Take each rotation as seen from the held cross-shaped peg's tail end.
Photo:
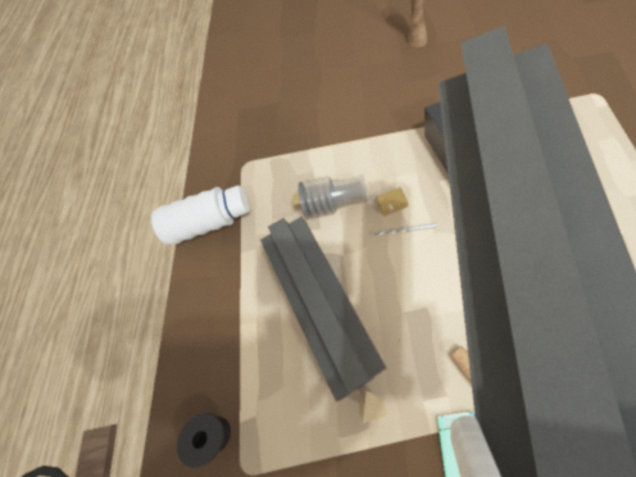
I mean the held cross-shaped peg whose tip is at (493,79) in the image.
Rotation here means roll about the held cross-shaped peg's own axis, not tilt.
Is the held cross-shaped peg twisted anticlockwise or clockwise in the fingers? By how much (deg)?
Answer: Anticlockwise, 25°
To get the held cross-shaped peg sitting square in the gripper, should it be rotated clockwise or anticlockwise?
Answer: Clockwise
